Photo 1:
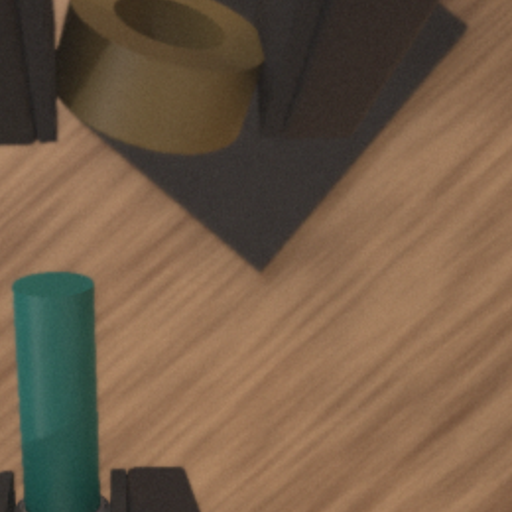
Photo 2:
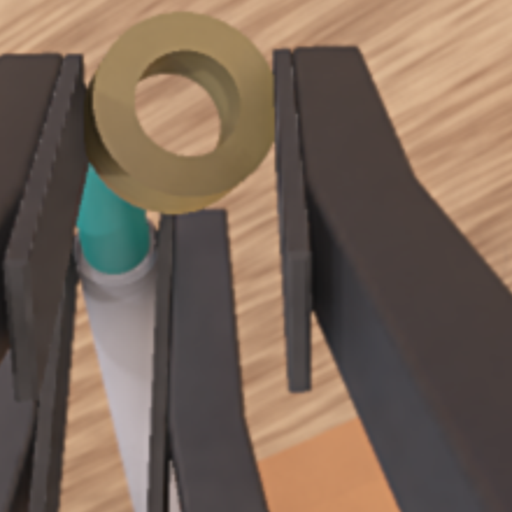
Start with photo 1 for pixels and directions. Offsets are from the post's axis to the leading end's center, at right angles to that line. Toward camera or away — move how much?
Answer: 9.2 mm away from the camera.
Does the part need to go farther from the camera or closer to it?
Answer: Farther from the camera, by 9.2 mm.
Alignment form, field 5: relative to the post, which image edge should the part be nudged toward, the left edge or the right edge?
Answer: Left edge
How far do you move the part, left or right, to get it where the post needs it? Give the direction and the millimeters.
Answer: 8.2 mm left
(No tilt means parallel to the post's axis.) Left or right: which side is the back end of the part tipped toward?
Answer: Right
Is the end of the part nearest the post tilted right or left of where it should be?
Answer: left
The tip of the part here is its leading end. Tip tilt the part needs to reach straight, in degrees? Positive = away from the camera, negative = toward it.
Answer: -16°
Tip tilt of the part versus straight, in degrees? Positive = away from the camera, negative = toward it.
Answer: +16°
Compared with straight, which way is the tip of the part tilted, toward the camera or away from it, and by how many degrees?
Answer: Away from the camera, 16°
